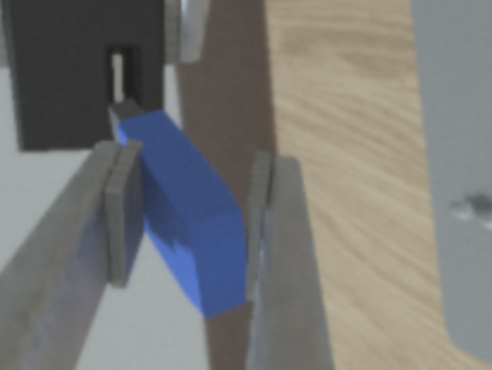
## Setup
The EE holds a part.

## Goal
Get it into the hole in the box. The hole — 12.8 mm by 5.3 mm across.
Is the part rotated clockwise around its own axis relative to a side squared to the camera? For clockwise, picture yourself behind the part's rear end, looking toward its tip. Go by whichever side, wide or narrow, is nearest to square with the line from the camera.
yes
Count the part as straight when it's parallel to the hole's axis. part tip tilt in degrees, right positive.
-15.0
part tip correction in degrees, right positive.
15.0
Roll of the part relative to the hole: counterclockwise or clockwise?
counterclockwise
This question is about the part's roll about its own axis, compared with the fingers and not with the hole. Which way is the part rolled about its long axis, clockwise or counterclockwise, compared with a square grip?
counterclockwise
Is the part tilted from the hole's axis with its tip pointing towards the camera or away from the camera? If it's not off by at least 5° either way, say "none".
none
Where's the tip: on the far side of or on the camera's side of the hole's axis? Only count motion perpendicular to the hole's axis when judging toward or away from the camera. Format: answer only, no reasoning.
far side
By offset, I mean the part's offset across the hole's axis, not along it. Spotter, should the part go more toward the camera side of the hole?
Yes
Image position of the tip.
(125, 130)
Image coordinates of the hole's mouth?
(123, 80)
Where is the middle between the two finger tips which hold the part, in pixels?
(198, 193)
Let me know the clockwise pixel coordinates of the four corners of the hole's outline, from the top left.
(107, 48), (137, 47), (138, 111), (109, 112)
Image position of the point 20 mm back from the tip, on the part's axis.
(165, 186)
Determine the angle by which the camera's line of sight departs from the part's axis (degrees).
31.9°
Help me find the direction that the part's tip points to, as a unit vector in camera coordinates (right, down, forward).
[-0.46, -0.49, 0.74]
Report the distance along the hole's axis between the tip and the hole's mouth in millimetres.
12.1 mm
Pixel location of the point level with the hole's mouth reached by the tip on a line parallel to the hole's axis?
(122, 100)
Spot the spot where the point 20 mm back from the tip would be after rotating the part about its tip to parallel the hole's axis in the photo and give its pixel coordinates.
(132, 190)
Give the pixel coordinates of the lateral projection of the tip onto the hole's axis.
(126, 109)
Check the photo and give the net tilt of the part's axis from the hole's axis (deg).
15.0°
